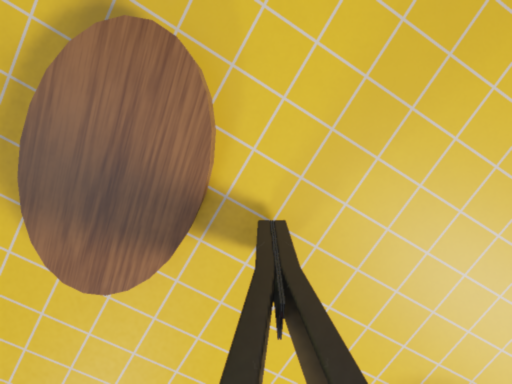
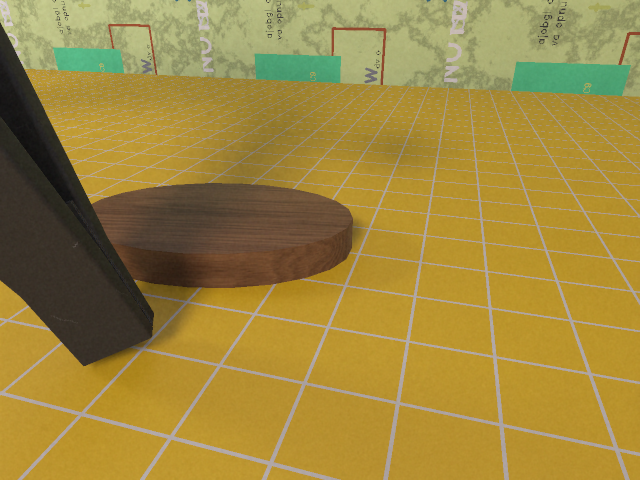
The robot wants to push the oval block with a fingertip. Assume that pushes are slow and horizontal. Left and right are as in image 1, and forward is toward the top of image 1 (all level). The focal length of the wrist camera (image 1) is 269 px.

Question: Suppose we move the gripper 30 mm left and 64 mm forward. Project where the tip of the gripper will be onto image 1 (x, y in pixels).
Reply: (199, 90)

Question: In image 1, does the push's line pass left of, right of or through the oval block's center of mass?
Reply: Right of it

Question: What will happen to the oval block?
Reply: It slides, and turns counterclockwise by about 15° (seen from above).
